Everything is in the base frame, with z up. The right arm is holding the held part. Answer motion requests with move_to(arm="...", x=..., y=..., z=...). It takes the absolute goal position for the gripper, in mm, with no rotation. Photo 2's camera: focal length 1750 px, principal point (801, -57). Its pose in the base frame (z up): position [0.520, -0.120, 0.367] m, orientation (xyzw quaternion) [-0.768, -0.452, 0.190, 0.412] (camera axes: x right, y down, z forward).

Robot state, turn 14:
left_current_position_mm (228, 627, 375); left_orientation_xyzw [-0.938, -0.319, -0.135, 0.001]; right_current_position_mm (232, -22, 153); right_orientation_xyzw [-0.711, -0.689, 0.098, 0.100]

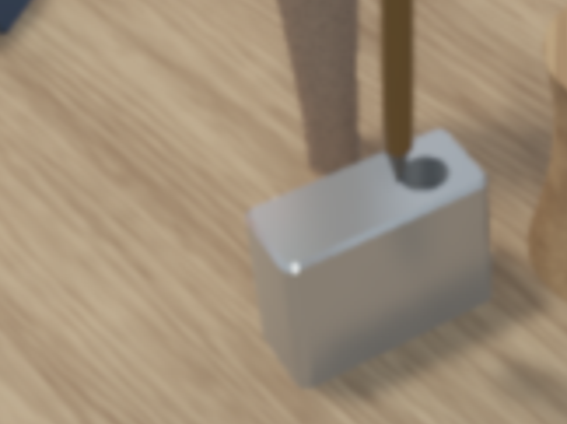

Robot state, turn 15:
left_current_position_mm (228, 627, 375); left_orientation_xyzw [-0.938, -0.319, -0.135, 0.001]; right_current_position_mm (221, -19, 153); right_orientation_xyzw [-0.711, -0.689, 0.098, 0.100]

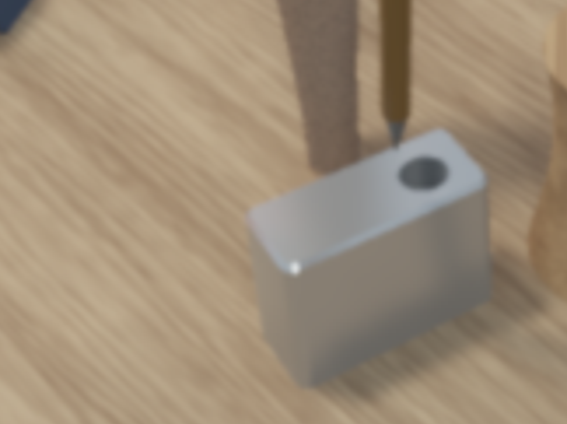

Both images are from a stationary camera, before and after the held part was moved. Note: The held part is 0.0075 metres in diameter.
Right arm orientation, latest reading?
[-0.711, -0.689, 0.098, 0.100]
